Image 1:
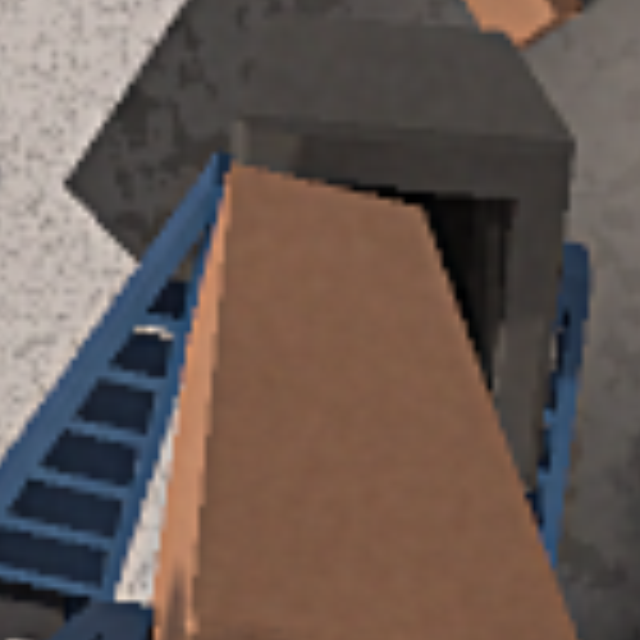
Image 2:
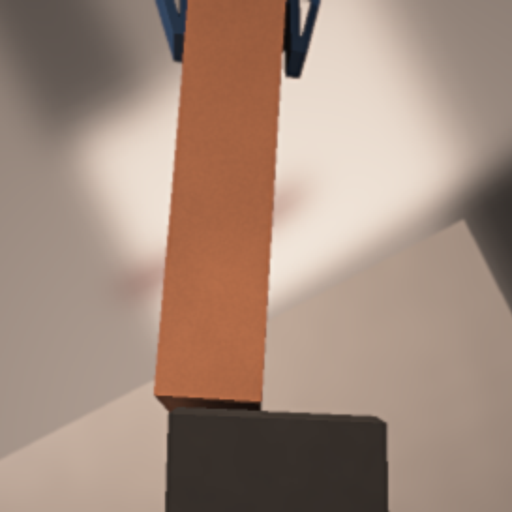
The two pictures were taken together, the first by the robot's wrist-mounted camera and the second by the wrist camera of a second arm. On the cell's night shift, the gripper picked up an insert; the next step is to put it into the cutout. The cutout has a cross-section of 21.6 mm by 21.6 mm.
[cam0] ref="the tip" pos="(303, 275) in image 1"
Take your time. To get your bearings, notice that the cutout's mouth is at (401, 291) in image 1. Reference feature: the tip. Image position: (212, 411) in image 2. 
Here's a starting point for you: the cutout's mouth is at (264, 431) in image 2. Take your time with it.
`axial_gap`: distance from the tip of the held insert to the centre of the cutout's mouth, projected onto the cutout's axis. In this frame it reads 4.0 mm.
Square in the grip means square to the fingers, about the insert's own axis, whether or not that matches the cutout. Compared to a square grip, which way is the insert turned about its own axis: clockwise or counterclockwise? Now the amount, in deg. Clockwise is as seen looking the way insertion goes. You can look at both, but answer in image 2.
clockwise, 9 degrees
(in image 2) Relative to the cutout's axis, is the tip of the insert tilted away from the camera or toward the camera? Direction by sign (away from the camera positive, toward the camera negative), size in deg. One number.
0
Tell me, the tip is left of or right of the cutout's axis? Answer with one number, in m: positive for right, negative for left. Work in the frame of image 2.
-0.0106
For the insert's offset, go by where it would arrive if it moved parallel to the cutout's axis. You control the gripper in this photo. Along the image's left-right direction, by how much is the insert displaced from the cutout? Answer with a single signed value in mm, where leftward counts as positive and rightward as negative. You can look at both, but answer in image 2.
+10.6 mm
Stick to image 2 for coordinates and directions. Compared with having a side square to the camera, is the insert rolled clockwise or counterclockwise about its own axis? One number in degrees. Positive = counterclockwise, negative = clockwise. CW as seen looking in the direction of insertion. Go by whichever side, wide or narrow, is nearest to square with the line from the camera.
-6
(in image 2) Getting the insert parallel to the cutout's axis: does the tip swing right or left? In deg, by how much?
right, 3 degrees
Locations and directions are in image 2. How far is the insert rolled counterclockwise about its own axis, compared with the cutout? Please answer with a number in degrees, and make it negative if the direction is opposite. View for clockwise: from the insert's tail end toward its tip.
-9
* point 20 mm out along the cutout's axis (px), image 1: (407, 352)
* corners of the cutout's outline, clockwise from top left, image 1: (307, 184), (514, 201), (492, 396), (291, 380)
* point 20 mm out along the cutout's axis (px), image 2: (265, 335)
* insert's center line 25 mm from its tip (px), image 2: (220, 294)
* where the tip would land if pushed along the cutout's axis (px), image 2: (211, 430)
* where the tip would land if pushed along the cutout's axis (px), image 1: (304, 264)
